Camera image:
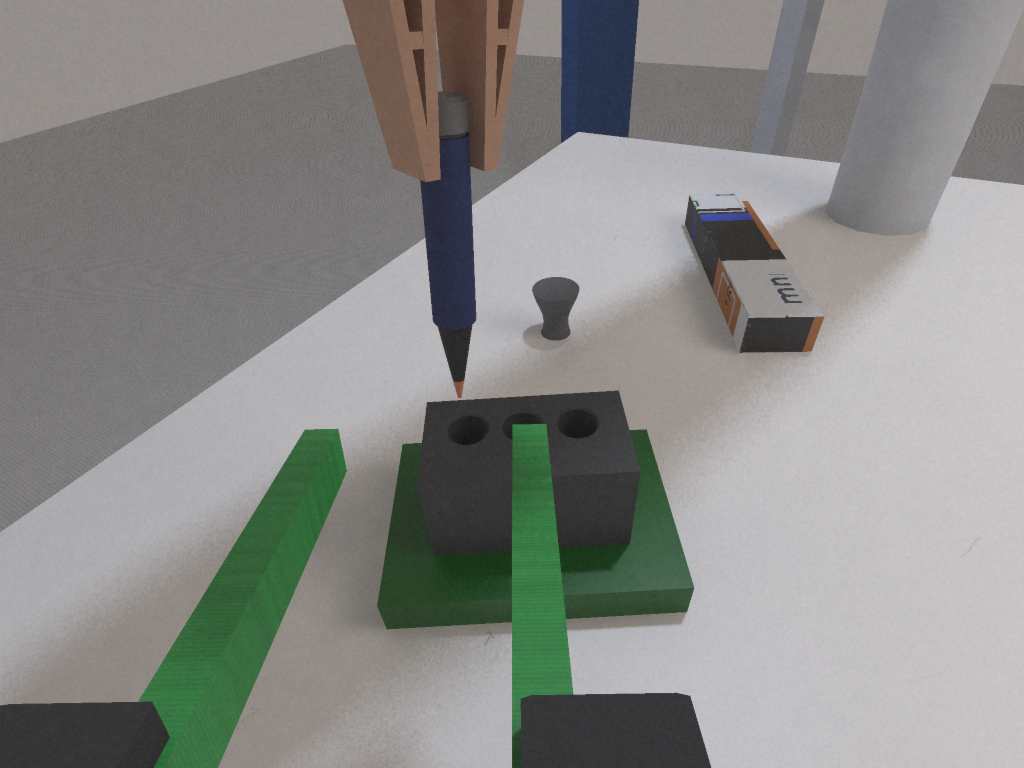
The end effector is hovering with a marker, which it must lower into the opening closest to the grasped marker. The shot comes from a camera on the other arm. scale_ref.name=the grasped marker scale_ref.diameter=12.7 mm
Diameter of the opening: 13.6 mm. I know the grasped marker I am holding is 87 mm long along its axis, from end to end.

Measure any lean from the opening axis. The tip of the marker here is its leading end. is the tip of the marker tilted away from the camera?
no
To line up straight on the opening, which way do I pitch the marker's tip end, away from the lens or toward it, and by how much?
Away from the lens, 6°
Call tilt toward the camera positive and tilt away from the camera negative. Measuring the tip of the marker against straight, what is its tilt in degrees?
+6°
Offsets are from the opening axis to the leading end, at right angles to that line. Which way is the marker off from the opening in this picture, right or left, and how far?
Left, 1.0 mm
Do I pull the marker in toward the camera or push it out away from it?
Pull it in toward the camera, 2.0 mm.
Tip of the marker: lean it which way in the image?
Right
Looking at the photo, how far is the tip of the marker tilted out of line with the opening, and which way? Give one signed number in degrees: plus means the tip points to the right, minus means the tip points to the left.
-4°
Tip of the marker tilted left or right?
Left
